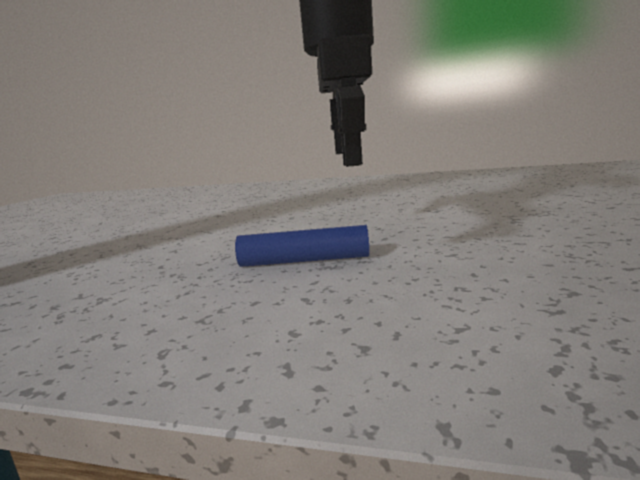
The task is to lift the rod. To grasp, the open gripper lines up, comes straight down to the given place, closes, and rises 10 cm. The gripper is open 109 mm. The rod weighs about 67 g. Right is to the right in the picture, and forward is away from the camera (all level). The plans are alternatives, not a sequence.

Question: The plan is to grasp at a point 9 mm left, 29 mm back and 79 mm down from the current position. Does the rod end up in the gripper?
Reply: Yes

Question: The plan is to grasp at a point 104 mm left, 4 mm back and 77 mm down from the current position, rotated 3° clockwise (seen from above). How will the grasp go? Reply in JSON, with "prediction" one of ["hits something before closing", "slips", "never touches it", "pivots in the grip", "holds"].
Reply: {"prediction": "holds"}

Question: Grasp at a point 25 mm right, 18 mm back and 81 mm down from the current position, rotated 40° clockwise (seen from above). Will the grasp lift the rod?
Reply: No

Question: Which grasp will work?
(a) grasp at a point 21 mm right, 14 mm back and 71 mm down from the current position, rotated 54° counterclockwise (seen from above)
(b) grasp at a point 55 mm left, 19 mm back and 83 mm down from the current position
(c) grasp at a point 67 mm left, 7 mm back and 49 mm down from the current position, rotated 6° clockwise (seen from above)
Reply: (b)

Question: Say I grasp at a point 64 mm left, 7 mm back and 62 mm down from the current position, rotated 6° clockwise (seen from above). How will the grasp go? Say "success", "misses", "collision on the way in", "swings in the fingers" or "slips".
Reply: slips

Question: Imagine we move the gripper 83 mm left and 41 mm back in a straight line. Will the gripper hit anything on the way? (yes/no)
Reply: no
